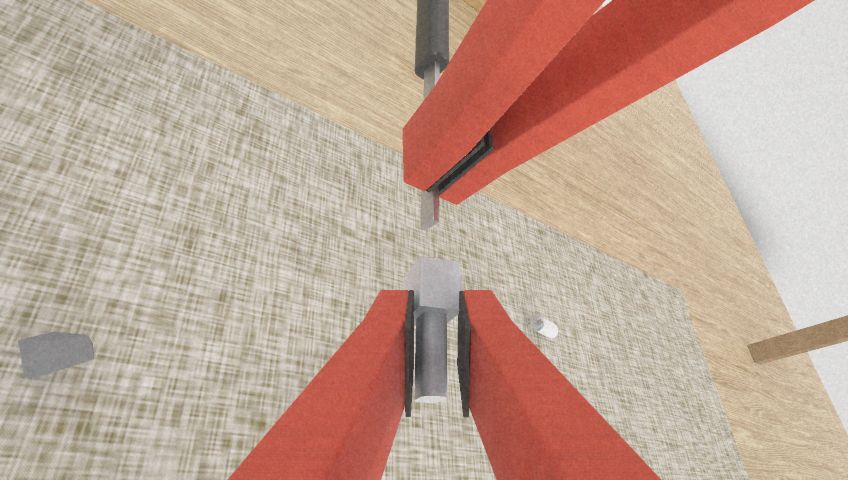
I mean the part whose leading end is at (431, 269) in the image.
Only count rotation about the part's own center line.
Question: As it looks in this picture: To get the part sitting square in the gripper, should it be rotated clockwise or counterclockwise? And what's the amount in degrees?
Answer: 19° counterclockwise

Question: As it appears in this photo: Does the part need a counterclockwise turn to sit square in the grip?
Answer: Yes

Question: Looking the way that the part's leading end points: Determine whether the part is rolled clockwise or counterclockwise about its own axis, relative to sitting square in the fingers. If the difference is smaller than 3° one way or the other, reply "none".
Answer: Clockwise

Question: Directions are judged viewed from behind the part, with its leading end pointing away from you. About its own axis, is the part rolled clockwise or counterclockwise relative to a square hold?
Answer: Clockwise
